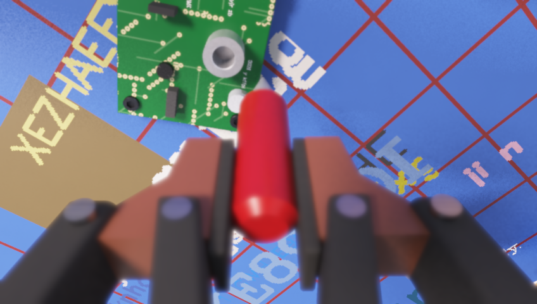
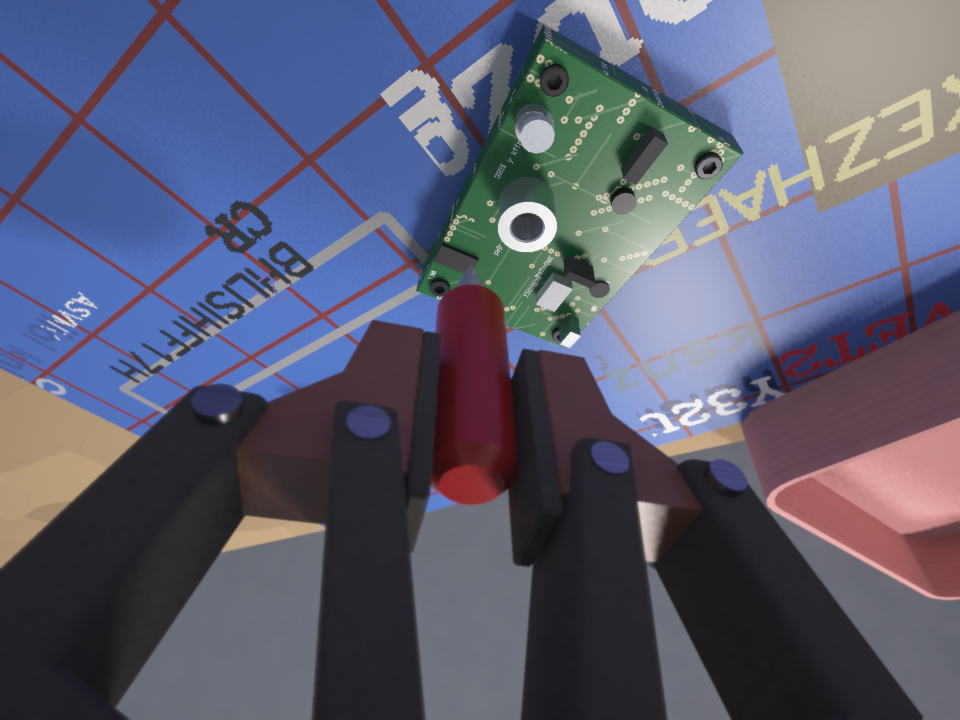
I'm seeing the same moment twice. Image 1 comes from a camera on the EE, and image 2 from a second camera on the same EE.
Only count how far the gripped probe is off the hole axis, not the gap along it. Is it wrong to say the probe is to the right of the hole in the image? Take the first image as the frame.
No
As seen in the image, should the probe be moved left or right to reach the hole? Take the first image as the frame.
Left
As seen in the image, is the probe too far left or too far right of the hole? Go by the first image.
Too far right
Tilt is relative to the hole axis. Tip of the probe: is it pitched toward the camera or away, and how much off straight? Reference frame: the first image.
Toward, 9.0°
